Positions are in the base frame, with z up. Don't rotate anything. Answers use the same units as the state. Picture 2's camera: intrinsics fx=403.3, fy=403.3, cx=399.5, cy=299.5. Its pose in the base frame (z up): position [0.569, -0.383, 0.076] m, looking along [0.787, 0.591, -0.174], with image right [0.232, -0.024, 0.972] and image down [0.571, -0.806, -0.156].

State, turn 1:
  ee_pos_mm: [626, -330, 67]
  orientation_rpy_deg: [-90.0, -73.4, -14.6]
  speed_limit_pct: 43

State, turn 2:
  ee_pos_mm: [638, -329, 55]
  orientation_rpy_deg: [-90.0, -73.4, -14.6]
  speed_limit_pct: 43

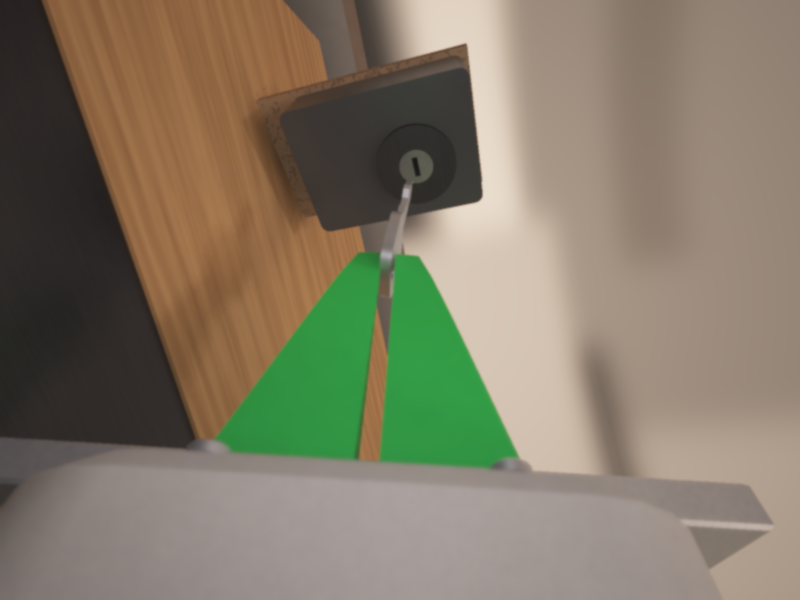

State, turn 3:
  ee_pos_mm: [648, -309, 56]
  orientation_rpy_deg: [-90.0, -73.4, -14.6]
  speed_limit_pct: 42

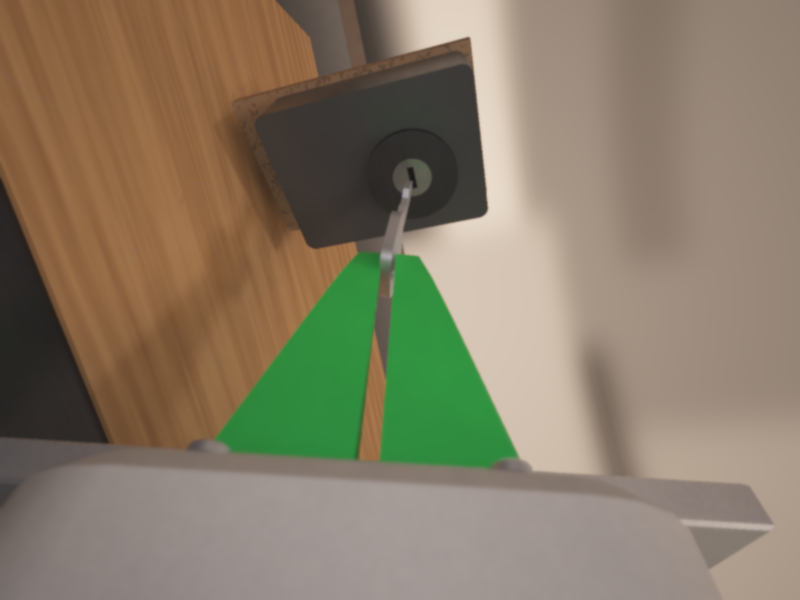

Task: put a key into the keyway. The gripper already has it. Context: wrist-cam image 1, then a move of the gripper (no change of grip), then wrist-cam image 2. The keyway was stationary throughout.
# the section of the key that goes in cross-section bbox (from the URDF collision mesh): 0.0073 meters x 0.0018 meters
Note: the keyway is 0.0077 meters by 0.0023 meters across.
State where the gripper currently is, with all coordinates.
[648, -309, 56]

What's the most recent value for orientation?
[-90.0, -73.4, -14.6]

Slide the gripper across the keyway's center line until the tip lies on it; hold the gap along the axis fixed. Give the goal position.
[650, -310, 56]

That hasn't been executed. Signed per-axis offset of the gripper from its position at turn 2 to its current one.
[10, 20, 1]
